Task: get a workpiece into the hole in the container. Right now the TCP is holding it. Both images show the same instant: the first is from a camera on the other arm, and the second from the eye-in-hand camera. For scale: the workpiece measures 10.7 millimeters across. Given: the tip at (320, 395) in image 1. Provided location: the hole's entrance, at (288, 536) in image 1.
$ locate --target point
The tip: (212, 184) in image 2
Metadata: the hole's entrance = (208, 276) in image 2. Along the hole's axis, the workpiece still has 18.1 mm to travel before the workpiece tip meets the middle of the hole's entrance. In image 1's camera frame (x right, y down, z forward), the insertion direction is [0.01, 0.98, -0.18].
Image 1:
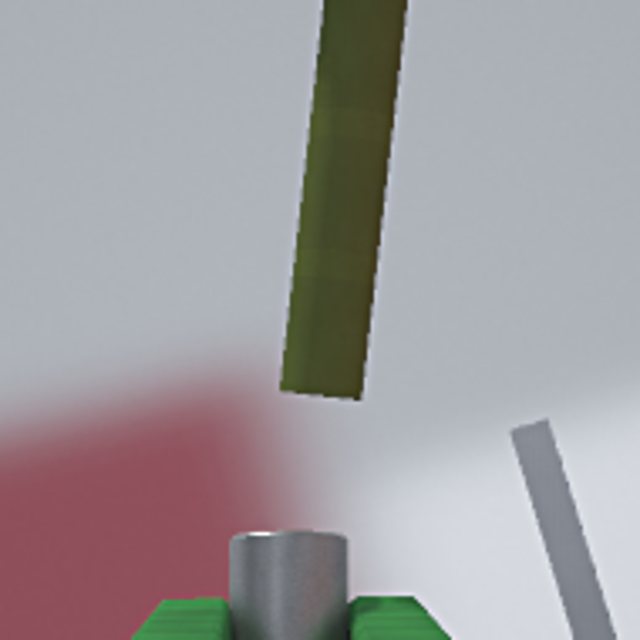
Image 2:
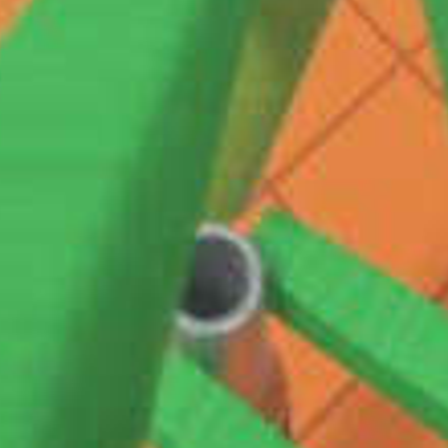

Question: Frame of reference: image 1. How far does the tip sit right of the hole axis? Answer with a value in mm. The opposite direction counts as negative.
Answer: 4.2
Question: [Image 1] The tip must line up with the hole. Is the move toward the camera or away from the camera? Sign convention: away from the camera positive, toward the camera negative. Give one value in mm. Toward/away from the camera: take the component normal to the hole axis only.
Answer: -1.0
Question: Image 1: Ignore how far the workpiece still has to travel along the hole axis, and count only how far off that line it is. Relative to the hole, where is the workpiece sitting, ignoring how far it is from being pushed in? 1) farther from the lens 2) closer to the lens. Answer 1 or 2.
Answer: 1
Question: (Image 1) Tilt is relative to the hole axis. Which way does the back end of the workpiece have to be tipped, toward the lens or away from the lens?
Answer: Away from the lens
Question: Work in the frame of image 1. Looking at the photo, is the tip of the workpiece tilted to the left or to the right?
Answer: To the left.
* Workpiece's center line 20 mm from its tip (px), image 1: (338, 240)
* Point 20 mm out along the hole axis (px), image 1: (287, 380)
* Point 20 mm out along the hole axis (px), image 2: (198, 209)
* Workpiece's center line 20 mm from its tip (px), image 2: (242, 108)
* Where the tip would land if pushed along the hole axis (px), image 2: (220, 246)
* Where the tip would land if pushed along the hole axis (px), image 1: (322, 536)
